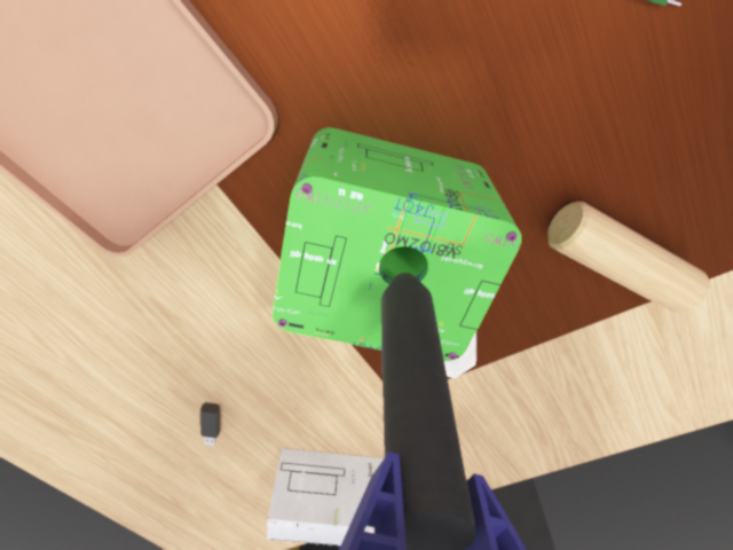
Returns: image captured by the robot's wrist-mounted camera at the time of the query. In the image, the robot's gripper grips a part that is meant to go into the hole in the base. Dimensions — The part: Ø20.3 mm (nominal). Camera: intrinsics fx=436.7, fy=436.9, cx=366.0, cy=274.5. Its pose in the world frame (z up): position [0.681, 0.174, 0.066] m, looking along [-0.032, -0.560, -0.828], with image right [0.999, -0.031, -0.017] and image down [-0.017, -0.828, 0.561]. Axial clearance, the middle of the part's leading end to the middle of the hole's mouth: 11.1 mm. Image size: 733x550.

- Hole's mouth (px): (403, 267)
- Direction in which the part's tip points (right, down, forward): [0.01, -0.56, 0.83]
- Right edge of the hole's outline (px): (428, 265)
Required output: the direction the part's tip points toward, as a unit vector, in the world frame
[0.00, 0.00, -1.00]
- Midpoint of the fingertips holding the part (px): (427, 476)
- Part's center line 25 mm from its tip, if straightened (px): (408, 323)
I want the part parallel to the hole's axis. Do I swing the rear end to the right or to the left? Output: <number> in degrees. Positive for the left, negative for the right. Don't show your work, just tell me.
0.3
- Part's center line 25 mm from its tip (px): (408, 323)
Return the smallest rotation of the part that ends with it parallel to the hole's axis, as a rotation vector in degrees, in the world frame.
[0, 0, 0]
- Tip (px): (404, 283)
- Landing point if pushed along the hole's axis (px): (403, 268)
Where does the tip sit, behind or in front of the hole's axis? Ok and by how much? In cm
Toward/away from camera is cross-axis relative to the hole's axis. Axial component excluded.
0.06 cm behind
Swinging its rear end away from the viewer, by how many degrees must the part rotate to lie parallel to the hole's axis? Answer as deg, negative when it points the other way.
-0.1
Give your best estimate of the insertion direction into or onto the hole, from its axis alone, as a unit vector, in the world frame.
[0.00, 0.00, -1.00]
